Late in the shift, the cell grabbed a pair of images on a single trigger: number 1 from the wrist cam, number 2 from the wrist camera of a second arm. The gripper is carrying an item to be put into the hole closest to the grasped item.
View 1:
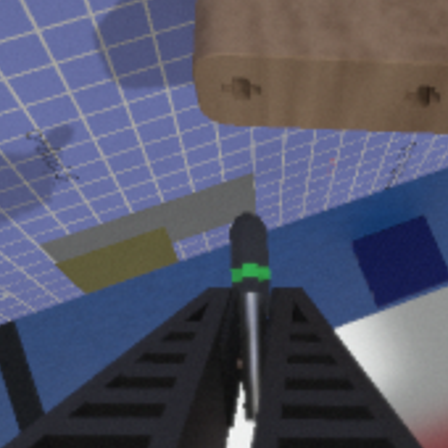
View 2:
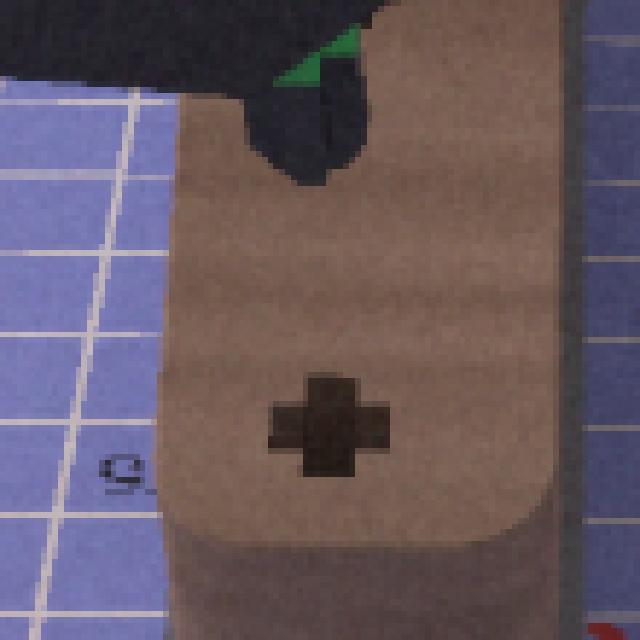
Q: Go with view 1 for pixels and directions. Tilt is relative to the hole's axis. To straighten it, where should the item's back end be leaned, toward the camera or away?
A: It should be leaned away from the camera.

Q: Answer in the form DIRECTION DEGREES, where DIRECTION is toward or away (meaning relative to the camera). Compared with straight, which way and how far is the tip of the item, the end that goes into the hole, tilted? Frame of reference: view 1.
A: away 3

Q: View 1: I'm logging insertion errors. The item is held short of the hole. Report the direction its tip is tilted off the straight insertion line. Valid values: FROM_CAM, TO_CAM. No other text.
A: FROM_CAM

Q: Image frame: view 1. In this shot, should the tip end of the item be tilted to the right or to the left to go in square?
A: It should be tilted to the right.

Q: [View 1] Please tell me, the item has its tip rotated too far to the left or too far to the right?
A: Too far to the left.

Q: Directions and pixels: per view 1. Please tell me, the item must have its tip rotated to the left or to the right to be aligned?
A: To the right.

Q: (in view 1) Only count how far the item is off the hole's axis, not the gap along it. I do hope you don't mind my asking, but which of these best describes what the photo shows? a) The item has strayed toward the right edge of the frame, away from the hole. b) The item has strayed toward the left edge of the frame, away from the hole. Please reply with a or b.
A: a

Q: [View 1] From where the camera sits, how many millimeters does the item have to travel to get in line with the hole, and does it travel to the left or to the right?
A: 2 mm, to the left

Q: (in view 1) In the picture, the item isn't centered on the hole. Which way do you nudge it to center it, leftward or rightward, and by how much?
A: Leftward, 2 mm
